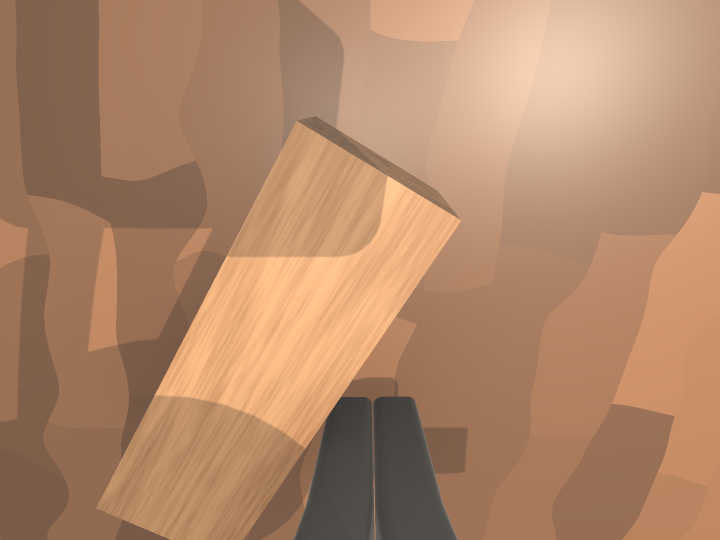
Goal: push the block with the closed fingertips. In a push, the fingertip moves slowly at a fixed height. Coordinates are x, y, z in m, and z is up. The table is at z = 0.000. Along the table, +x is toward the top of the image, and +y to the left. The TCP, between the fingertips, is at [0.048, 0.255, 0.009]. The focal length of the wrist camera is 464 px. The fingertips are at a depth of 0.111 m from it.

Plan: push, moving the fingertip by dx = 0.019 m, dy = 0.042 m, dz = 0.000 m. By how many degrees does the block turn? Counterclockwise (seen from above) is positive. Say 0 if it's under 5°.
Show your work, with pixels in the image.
The push goes from [373, 435] to [187, 366].
In the image, it goes mostly left.
The center of mass is at [270, 346]. Projected to the push's height, it's at [273, 337].
The push's line passes below the center of mass.
Pushing left, below the center of mass, turns it clockwise.
Answer: -44

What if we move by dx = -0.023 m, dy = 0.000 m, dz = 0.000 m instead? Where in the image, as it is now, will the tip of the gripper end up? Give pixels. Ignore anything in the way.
[372, 506]

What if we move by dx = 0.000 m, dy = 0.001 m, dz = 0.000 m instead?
[368, 435]
